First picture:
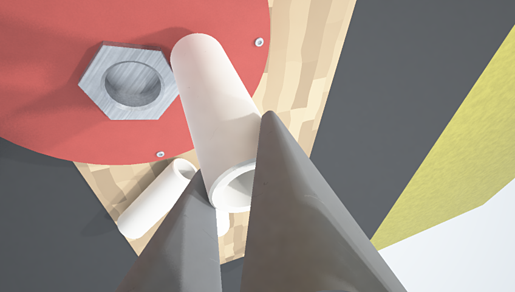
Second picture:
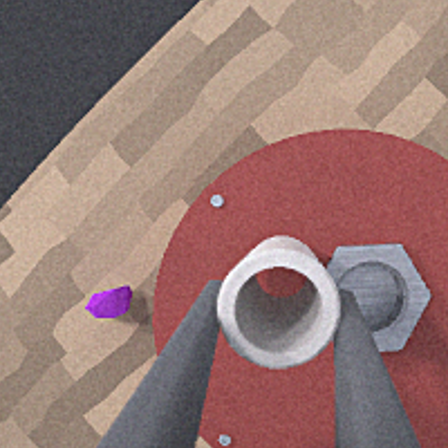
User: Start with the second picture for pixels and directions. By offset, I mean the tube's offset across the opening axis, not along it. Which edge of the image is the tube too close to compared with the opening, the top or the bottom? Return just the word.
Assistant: top
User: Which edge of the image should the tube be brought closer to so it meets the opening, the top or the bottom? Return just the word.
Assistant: bottom
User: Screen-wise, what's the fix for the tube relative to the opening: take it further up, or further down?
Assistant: Take it further down on the screen.
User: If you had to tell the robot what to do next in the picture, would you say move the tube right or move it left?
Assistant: I'd say move it right.
